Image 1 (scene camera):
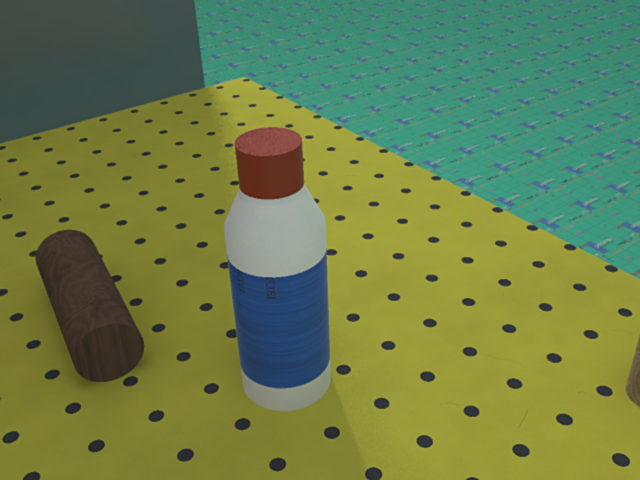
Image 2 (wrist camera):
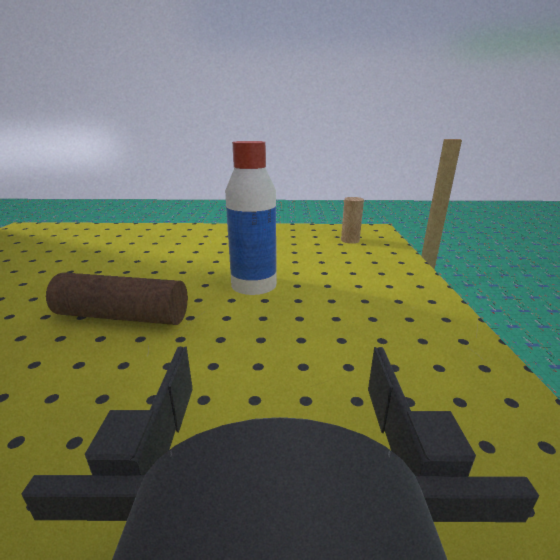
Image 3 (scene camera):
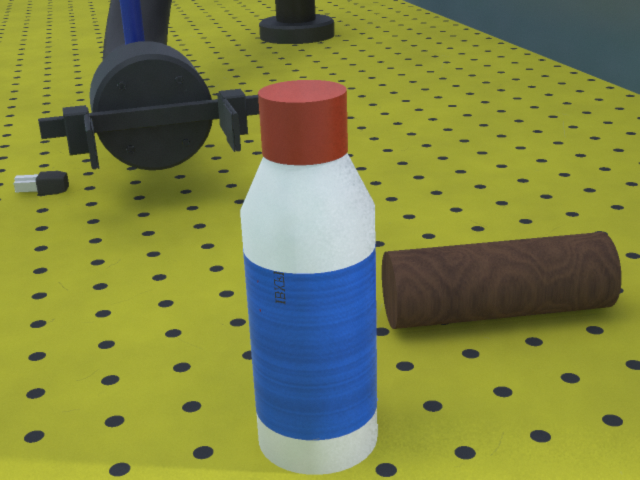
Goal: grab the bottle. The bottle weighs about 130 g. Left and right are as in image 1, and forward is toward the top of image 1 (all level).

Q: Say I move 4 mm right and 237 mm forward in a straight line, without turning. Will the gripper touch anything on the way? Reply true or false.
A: false
